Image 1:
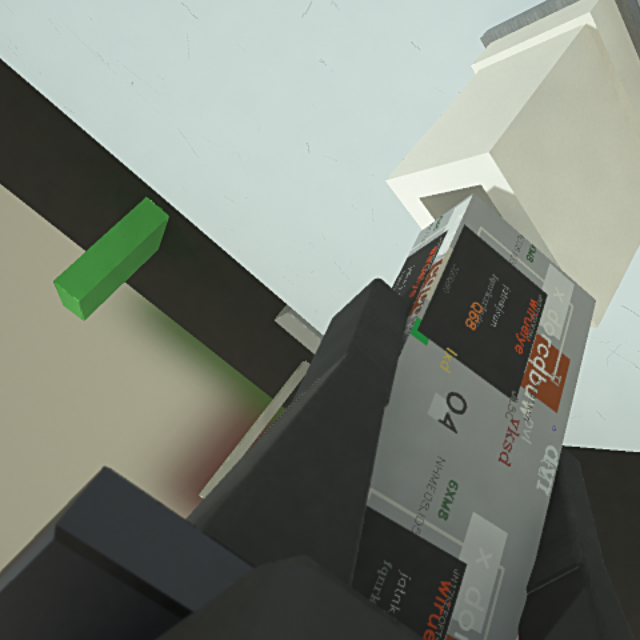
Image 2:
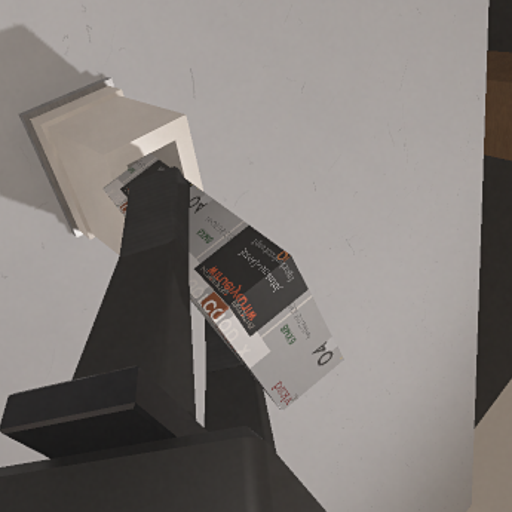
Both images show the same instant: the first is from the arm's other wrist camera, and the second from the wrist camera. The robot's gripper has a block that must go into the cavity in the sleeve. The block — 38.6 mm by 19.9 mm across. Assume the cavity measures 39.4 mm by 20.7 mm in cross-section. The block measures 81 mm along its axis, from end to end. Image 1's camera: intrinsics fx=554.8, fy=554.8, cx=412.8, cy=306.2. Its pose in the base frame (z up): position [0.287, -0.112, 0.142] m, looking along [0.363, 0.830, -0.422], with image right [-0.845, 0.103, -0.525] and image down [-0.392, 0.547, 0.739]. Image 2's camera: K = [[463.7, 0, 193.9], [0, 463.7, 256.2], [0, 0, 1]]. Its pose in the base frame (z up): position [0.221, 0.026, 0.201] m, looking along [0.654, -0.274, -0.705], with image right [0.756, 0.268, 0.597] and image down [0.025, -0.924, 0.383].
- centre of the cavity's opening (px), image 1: (490, 253)
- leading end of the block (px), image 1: (507, 265)
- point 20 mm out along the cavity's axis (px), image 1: (450, 315)
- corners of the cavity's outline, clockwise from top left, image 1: (418, 197), (481, 184), (562, 308), (498, 307)
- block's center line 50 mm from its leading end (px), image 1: (434, 463)
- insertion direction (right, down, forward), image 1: [0.52, -0.74, 0.42]
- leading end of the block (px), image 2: (155, 211)
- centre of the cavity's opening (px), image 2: (165, 200)
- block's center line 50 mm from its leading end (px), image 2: (220, 276)
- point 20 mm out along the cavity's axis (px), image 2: (198, 217)
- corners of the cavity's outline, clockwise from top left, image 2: (126, 165), (175, 140), (198, 229), (156, 255)
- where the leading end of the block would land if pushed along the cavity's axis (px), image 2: (149, 208)
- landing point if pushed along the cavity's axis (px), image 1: (514, 253)
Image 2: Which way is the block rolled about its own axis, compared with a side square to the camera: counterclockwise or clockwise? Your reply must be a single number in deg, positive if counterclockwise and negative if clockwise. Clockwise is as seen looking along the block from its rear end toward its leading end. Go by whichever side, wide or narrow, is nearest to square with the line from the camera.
-9
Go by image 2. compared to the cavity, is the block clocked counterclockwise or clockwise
counterclockwise
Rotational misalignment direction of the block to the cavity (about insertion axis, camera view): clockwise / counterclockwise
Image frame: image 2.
counterclockwise
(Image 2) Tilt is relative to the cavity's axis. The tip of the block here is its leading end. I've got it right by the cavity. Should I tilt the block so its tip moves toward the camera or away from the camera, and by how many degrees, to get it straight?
Tip toward the camera, 10°
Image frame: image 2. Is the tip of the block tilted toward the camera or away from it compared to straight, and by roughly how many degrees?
Away from the camera, 10°
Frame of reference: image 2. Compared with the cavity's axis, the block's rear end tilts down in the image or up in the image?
down
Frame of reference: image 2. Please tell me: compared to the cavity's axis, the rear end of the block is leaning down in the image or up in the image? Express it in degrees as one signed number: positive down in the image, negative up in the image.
7
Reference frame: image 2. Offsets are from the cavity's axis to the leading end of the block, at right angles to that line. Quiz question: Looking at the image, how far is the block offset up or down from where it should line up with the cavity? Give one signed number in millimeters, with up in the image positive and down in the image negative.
-5 mm
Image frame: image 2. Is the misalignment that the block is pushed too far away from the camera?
No
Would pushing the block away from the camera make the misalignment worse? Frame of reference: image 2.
No
